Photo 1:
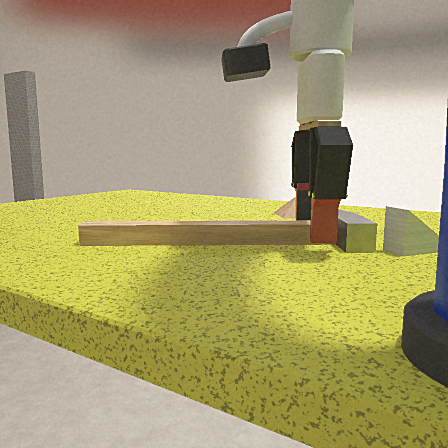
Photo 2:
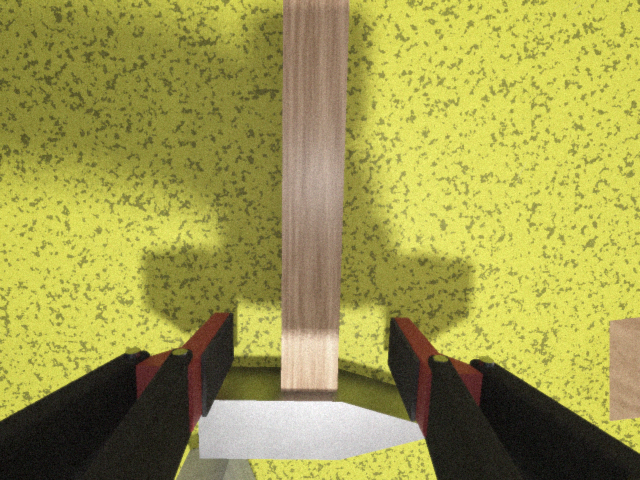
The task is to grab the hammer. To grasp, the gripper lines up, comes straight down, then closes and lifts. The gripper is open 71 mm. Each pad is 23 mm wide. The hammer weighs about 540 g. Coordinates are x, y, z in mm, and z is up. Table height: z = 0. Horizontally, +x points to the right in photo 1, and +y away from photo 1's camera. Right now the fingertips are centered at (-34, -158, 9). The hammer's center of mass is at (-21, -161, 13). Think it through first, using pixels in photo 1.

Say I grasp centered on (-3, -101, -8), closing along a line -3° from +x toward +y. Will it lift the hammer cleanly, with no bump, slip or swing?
Open fingertips: (299, 237) and (362, 238)
Their height above the table: -8 mm
Way in: a finger hits the table at (361, 229).
Answer: No.
